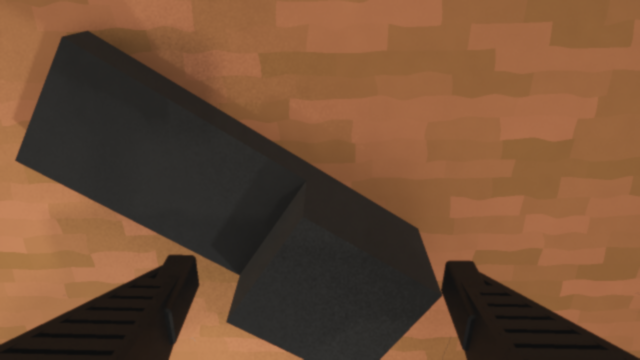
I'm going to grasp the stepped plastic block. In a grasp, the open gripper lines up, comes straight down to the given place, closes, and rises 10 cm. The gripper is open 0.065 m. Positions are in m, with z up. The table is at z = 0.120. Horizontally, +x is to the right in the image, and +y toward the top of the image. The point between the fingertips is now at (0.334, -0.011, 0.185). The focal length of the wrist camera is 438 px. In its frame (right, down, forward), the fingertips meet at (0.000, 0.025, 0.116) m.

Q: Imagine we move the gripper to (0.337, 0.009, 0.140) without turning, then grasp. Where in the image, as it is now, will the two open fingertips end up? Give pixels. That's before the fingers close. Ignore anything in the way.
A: (233, 143) and (425, 147)

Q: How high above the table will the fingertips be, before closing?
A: 0.020 m

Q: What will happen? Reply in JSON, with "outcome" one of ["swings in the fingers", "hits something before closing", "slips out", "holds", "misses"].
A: {"outcome": "misses"}

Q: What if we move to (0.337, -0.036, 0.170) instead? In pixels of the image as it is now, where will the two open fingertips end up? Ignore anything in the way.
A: (227, 306) and (431, 311)

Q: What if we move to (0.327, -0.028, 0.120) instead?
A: (227, 208) and (383, 212)

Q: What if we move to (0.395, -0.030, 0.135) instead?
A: (395, 233) and (565, 237)

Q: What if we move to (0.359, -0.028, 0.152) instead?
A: (298, 252) and (484, 256)
